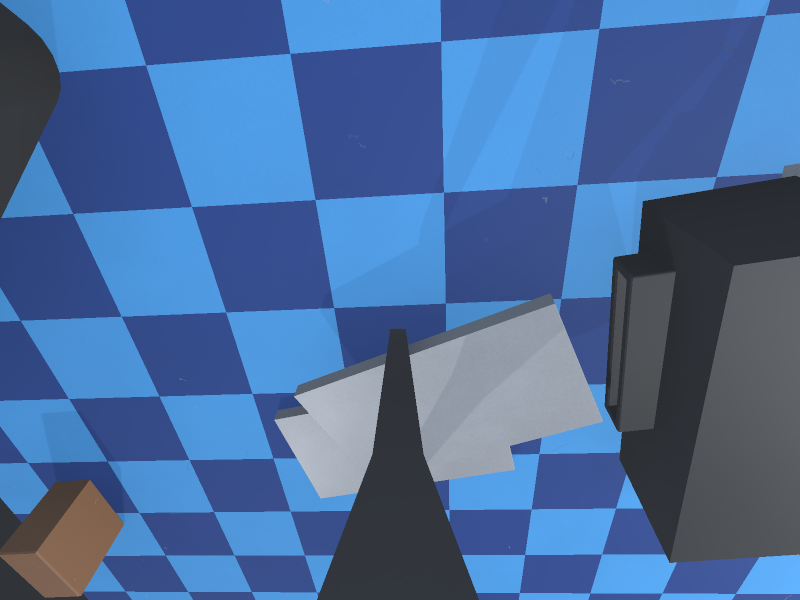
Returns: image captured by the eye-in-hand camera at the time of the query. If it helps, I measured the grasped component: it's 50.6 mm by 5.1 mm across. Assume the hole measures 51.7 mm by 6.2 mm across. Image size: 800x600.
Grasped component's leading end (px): (578, 362)
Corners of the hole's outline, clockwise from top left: (616, 270), (625, 280), (615, 420), (607, 406)
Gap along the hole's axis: 11 mm
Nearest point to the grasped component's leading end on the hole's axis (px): (576, 355)
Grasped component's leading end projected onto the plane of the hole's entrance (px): (618, 357)
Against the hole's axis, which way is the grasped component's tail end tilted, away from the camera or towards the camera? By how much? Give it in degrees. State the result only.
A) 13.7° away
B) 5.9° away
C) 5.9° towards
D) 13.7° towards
A
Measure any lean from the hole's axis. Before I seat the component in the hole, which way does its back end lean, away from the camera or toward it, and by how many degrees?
Away from the camera, by 13.7 degrees.
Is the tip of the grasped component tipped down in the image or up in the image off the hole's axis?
Up
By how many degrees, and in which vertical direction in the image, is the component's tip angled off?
10.5° up
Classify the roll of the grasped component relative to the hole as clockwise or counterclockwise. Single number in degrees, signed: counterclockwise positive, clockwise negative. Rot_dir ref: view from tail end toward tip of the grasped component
-2.0
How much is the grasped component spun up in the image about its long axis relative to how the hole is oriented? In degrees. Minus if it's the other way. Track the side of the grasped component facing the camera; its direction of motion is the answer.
-2.0
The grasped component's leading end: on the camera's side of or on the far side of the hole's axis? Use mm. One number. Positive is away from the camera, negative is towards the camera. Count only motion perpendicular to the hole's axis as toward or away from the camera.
-1
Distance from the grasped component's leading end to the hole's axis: 2 mm
